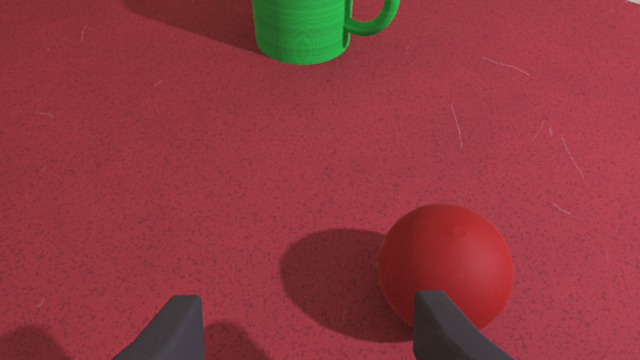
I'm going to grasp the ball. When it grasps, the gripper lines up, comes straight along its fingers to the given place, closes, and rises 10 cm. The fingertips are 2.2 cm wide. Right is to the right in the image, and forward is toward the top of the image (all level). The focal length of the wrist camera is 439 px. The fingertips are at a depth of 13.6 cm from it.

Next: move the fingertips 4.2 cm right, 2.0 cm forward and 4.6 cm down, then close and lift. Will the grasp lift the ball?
No.
